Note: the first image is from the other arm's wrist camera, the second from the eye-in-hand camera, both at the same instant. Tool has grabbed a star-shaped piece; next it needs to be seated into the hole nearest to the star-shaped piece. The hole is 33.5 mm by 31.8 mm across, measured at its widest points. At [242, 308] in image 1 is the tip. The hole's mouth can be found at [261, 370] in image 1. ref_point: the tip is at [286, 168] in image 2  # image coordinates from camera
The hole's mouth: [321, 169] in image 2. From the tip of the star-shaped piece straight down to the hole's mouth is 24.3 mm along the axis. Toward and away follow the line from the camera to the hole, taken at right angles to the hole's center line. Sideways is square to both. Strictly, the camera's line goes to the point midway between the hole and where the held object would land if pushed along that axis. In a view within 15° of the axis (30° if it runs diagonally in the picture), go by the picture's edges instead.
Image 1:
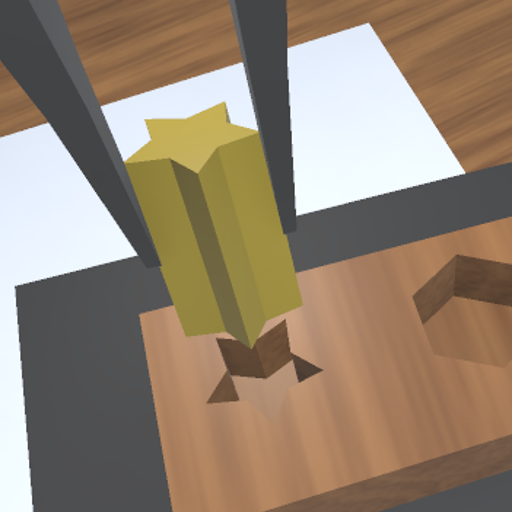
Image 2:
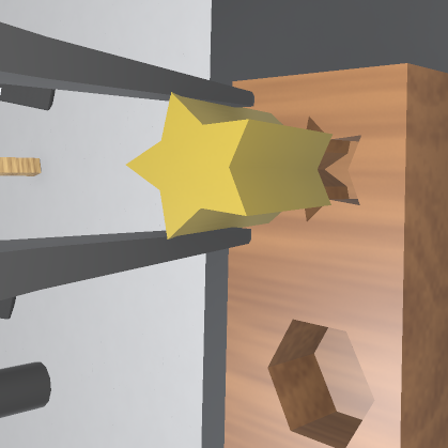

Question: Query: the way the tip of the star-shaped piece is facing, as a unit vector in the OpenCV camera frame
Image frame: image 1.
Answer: [0.09, 0.77, 0.64]

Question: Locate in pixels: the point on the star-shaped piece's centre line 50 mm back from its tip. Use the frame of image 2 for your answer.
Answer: [196, 166]

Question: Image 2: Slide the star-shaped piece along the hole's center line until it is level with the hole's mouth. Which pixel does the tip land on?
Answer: [338, 169]

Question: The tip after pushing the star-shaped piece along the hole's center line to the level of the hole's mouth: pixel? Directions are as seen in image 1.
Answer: [256, 351]

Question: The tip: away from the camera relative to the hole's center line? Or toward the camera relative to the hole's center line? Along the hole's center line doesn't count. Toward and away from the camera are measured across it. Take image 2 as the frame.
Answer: Toward

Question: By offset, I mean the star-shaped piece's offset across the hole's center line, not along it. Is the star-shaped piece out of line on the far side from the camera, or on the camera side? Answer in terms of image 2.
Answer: On the camera side, 6.2 mm.

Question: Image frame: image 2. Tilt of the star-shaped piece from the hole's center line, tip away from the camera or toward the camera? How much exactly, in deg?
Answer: Away, 18 degrees

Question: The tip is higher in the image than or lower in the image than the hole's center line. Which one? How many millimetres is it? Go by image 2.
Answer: 0.0 mm

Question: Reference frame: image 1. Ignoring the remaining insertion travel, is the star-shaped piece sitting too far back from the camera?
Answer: Yes.
